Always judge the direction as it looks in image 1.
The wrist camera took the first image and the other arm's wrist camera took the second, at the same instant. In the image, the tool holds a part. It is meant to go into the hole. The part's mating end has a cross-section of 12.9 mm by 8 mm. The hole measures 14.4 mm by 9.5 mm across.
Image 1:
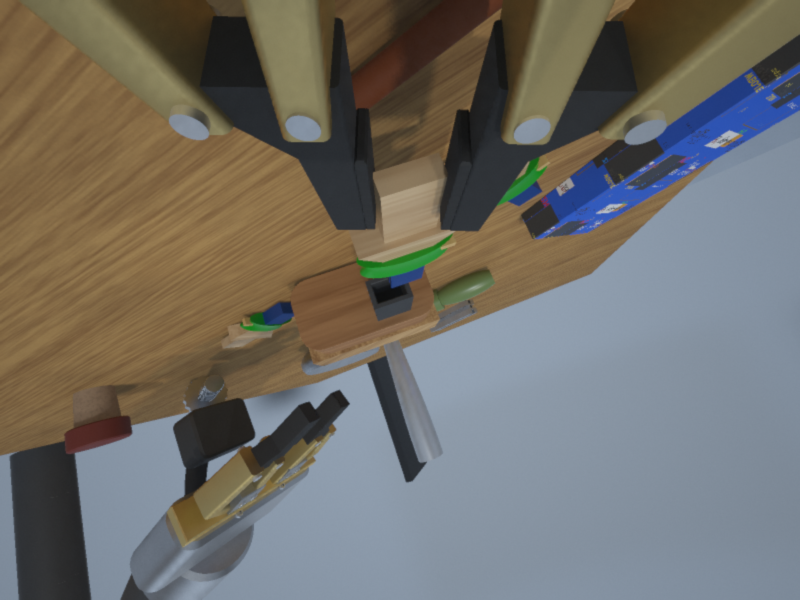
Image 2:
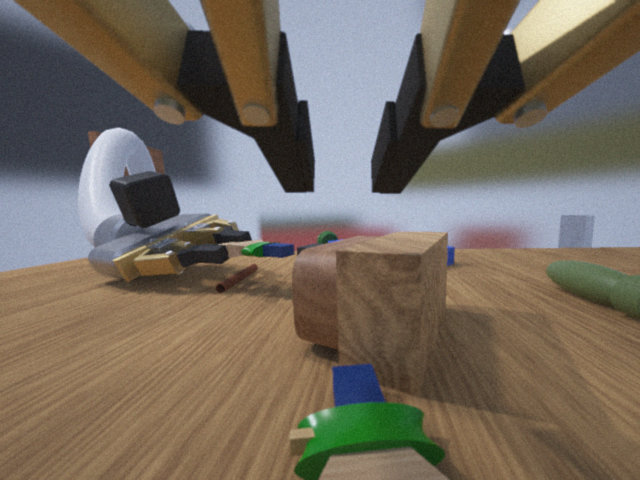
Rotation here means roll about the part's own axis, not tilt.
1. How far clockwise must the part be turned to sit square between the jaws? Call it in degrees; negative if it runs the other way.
20
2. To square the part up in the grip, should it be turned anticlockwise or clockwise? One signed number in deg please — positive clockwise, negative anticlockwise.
20
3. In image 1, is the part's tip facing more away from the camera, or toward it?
Away
